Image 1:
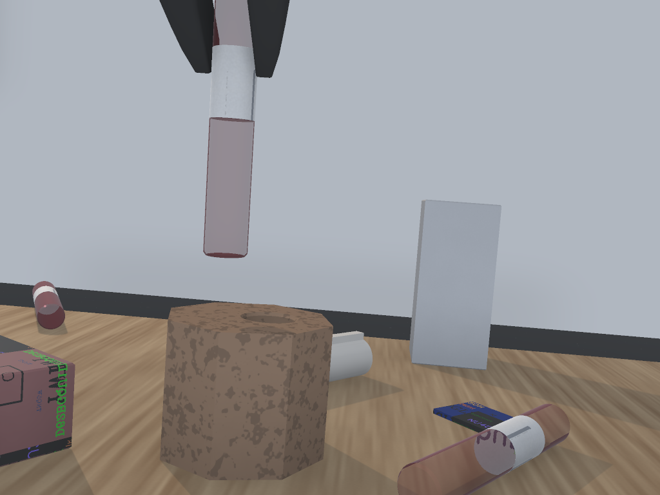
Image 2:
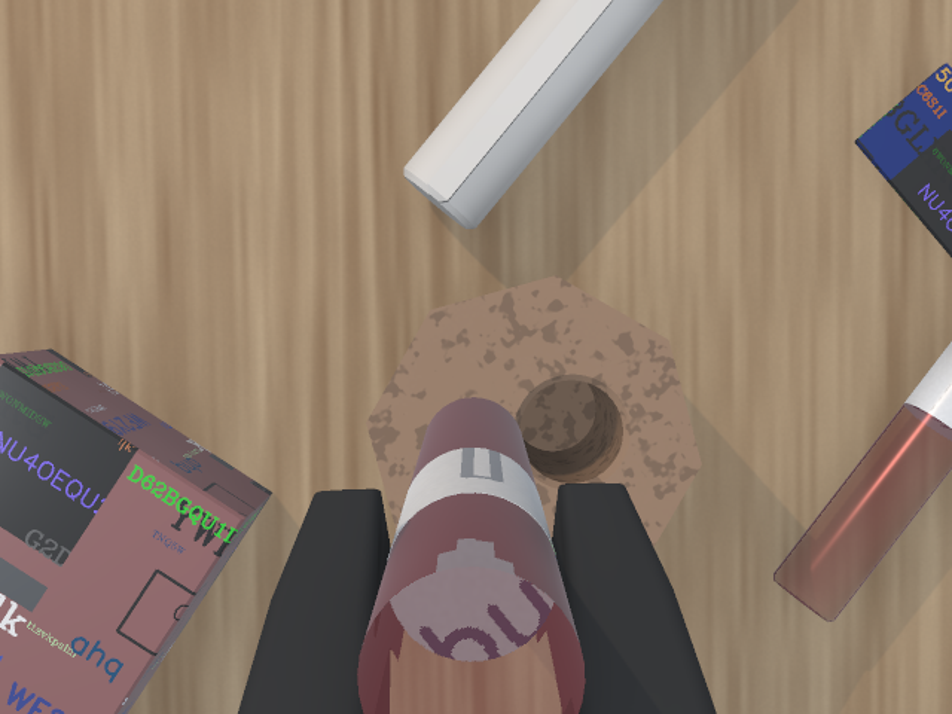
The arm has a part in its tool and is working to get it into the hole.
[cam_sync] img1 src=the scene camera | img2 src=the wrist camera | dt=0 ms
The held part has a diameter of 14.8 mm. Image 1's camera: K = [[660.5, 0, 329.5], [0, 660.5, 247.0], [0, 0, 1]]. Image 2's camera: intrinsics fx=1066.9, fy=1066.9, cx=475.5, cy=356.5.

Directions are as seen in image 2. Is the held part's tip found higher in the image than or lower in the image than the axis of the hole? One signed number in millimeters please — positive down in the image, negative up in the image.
0
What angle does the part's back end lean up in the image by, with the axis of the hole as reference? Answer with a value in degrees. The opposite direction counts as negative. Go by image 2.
-2
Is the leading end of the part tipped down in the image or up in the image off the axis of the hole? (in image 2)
up
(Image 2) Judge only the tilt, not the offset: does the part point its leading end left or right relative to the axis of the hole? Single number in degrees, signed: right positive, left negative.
0
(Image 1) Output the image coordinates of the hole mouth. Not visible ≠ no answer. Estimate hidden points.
(269, 317)
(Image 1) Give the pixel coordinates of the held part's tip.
(225, 255)
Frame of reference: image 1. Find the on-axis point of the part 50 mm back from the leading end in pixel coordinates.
(232, 104)
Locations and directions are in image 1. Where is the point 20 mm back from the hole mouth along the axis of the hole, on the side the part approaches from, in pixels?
(273, 258)
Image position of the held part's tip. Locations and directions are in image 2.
(473, 445)
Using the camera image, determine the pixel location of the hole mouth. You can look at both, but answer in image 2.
(571, 432)
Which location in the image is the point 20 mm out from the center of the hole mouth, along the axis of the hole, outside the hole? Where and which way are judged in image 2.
(584, 448)
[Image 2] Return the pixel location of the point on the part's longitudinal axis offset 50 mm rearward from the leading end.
(472, 527)
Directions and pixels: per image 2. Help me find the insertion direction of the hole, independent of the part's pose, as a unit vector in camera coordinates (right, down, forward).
[-0.01, -0.05, 1.00]
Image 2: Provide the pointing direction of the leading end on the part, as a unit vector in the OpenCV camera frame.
[0.00, -0.08, 1.00]
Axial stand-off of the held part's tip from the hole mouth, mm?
20 mm
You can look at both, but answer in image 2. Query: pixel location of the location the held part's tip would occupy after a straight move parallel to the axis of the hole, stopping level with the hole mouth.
(473, 430)
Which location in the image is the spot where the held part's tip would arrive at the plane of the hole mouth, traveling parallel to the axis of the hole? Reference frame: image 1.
(221, 312)
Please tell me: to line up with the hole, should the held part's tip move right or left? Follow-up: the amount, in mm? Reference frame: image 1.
right, 16 mm
